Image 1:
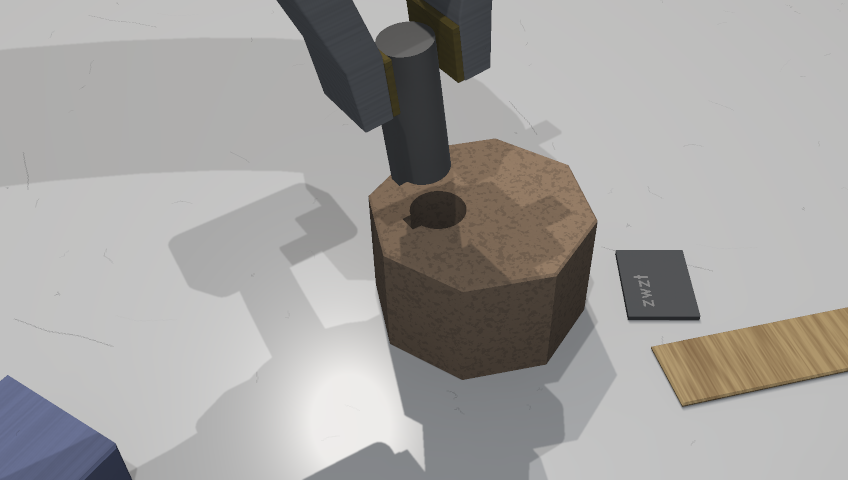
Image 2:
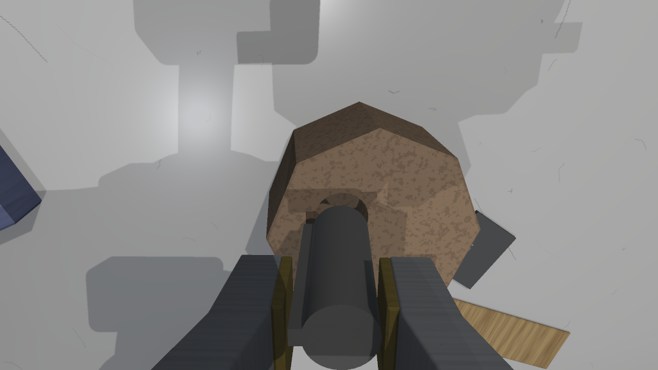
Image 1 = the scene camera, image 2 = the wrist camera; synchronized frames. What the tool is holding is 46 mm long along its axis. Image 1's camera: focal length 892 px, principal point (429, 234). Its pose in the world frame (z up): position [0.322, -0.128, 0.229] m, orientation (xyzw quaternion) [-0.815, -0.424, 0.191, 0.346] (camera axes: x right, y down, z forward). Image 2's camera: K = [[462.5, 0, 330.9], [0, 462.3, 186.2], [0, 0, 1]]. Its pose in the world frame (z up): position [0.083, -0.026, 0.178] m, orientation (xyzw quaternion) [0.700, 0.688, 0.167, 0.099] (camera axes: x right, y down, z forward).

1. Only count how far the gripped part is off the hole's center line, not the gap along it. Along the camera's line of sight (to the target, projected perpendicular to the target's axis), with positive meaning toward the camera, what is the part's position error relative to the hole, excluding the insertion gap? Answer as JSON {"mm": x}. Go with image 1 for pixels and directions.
{"mm": -1.9}
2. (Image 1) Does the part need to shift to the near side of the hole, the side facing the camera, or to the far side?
near
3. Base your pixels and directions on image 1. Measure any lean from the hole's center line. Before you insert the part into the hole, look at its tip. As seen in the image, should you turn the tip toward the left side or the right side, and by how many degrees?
The left side, 5.2 degrees
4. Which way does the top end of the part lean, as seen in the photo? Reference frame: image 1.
Left
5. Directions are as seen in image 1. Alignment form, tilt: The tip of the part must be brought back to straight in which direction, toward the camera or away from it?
The tip must be brought back 3.8° toward the camera.
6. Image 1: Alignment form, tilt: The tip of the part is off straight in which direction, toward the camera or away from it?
The tip is off straight by 3.8° away from the camera.
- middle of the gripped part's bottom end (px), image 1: (424, 166)
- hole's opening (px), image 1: (438, 209)
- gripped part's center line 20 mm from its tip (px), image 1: (416, 115)
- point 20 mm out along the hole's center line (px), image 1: (437, 159)
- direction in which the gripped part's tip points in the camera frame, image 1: [0.11, 0.67, 0.73]
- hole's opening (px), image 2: (341, 218)
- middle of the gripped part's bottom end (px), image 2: (340, 230)
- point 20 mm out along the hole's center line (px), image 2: (349, 248)
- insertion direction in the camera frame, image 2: [-0.10, -0.37, 0.92]
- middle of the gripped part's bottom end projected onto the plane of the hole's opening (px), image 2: (334, 208)
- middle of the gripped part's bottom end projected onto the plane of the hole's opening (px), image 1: (425, 205)
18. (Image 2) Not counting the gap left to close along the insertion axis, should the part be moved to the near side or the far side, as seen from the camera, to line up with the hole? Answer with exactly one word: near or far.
far
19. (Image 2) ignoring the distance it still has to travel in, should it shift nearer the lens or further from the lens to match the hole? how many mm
further from the lens, 4.2 mm
